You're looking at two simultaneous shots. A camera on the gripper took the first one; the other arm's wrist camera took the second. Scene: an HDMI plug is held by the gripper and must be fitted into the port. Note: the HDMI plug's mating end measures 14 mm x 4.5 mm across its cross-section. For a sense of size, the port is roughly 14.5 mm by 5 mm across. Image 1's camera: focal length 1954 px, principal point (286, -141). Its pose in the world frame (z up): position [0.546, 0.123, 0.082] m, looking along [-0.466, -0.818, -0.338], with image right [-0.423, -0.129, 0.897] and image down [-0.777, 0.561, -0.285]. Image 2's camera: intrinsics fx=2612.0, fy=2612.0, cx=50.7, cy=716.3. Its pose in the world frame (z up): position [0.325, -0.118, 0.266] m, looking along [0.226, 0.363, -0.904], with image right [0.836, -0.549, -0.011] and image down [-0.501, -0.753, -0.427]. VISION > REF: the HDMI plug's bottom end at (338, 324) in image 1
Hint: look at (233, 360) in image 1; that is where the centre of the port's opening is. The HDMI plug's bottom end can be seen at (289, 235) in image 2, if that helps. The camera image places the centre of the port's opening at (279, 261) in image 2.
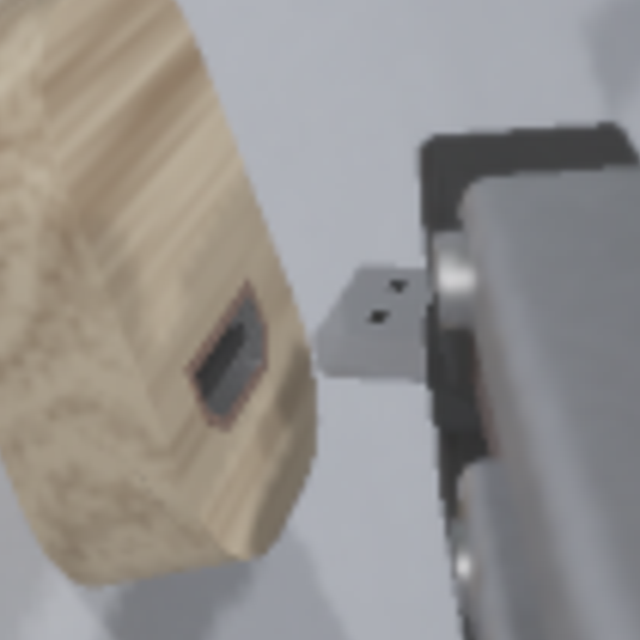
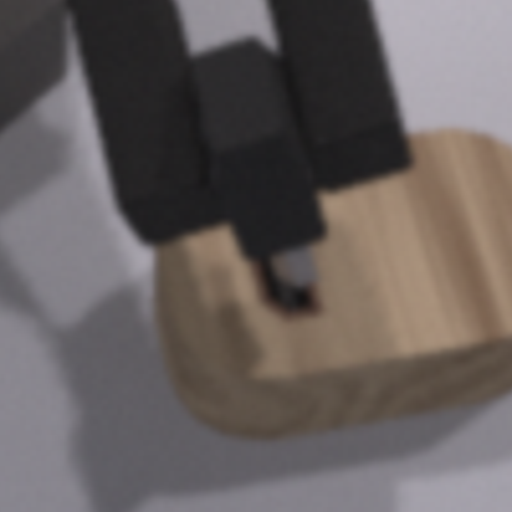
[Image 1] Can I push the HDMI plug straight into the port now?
No. Swing the HDMI plug's tail end 14.7° toward the top of the picture and 6.2° to the near side, pivoting on its leading end. Roll it 2.7° counterclockwise, as seen from its tail end. Move the HDMI plug 0.9 mm toward the bottom of the picture and 2.4 mm to the near side. Then slide it straight in.
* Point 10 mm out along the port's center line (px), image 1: (346, 335)
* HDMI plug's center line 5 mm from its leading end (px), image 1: (399, 327)
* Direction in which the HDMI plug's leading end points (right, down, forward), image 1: [-0.96, 0.02, 0.29]
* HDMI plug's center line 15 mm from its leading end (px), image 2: (261, 162)
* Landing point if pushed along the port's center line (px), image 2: (284, 279)
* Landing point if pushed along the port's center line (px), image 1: (242, 346)
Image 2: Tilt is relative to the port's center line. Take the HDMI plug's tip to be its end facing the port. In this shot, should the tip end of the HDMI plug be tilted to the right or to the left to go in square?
It should be tilted to the left.
